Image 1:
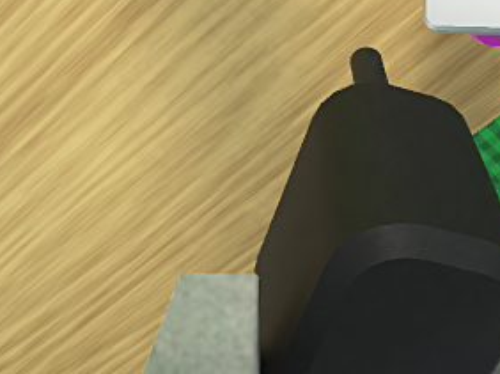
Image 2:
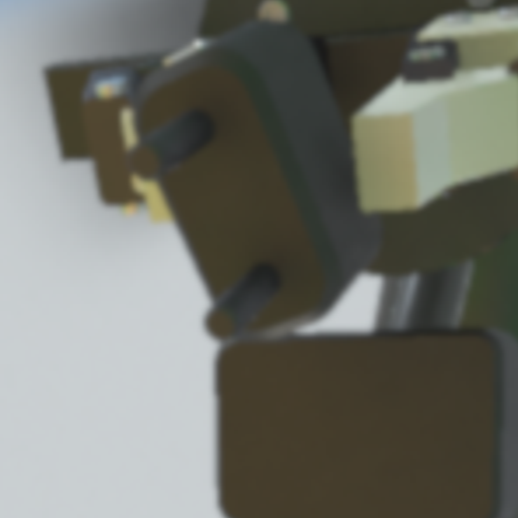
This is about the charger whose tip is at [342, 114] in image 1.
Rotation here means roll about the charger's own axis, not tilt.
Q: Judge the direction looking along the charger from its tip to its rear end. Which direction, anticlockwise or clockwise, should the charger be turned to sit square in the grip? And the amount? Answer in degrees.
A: Clockwise, 17 deg

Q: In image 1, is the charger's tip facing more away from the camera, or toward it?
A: Away

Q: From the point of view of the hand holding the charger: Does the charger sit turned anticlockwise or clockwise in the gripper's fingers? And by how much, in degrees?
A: Clockwise, 17 deg

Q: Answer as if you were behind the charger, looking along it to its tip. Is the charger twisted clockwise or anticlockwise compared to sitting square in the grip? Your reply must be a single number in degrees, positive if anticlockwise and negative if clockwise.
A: -17
